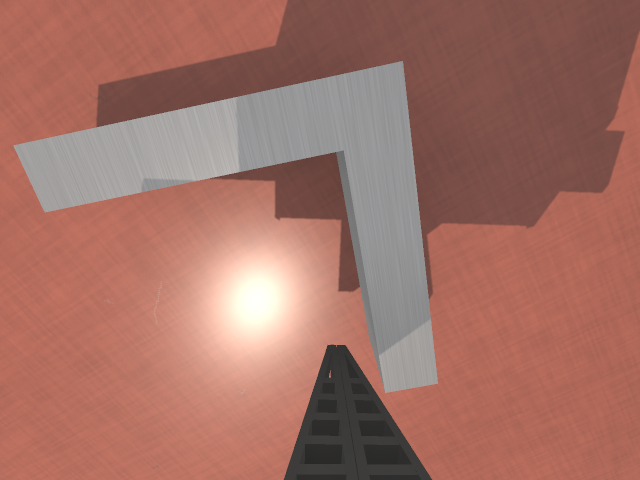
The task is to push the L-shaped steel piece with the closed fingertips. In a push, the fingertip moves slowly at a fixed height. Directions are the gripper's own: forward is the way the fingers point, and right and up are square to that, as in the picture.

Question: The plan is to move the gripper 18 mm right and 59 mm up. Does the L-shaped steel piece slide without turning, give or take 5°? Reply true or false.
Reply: false

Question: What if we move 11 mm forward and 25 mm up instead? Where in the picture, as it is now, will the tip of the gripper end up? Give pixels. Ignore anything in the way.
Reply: [337, 268]

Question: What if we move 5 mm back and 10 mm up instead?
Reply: [339, 332]
